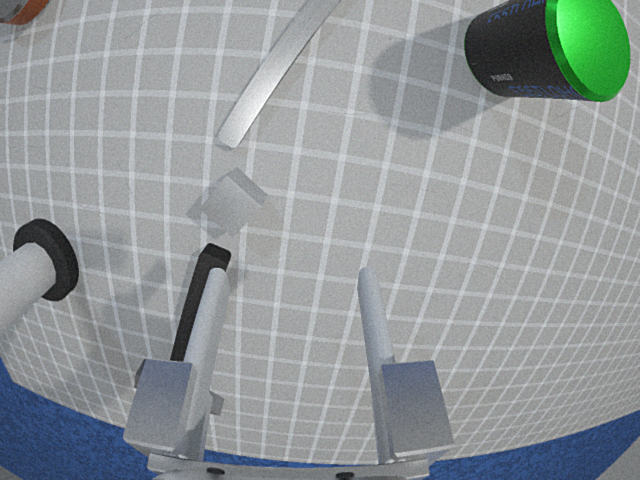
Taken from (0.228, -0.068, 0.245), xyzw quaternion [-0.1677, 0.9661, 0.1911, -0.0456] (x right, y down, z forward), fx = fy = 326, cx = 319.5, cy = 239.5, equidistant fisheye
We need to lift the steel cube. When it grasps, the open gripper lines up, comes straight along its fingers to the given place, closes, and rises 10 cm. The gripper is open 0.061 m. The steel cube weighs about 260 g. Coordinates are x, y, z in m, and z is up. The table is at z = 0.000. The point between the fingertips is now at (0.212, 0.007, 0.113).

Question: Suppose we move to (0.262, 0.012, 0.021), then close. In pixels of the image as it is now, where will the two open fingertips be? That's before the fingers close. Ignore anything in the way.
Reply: (192, 204) and (272, 202)

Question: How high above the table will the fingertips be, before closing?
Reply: 0.021 m

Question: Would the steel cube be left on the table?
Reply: No.
